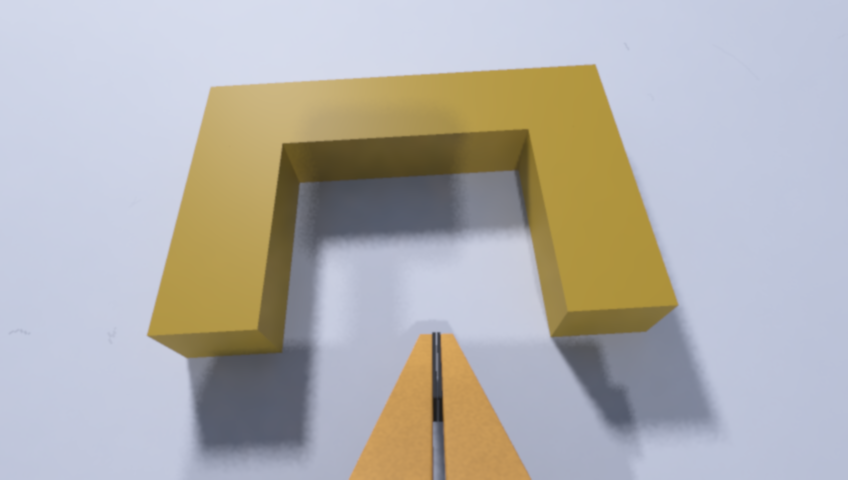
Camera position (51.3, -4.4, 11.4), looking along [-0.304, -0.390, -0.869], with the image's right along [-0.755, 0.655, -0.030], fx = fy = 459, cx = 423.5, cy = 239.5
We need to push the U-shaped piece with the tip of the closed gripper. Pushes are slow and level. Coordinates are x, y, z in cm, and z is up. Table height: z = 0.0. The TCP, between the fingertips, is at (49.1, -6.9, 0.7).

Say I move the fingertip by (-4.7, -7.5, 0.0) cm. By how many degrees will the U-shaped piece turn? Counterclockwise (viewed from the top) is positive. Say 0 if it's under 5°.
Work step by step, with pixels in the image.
The push goes from (436, 343) to (392, 84).
In the image, it goes mostly up.
The center of mass is at (408, 175). Projected to the push's height, it's at (408, 180).
The push's line passes through the center of mass.
Pushing up, through the center of mass, slides it with almost no turn.
Answer: 0
